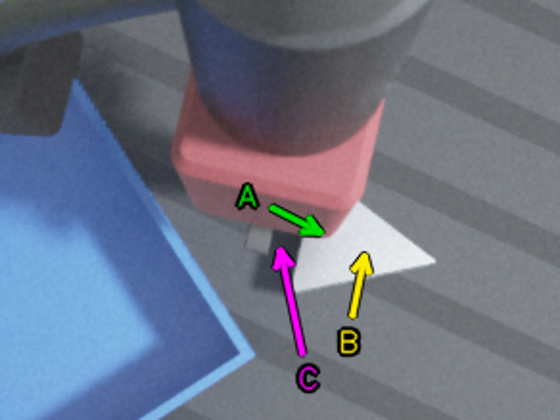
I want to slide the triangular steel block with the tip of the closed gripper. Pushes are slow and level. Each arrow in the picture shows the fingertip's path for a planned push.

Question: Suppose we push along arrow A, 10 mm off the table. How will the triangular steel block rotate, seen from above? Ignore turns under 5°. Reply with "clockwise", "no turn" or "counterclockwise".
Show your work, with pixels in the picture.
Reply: The push goes from (272, 207) to (319, 232).
In the picture, it goes mostly right.
The center of mass is at (345, 244).
The push's line passes through the center of mass.
Pushing right, through the center of mass, slides it with almost no turn.
Answer: no turn
